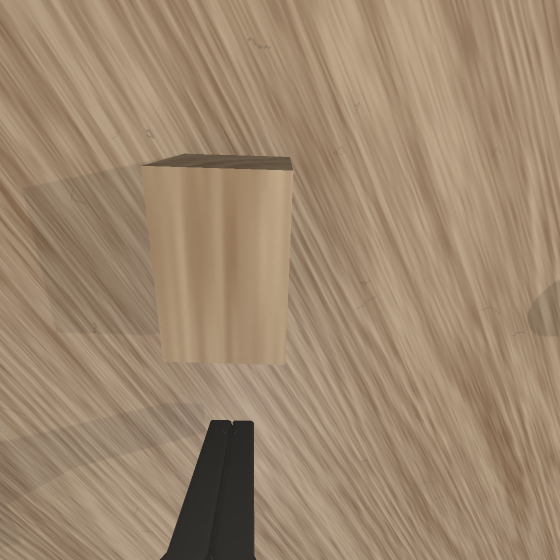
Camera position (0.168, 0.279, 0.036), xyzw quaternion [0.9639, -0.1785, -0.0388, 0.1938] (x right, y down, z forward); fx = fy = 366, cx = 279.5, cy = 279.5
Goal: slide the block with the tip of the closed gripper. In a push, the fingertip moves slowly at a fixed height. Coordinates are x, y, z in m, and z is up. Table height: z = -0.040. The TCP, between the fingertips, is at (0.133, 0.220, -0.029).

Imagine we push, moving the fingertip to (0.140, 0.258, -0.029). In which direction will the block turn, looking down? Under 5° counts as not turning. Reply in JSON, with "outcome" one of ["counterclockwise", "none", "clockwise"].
{"outcome": "clockwise"}
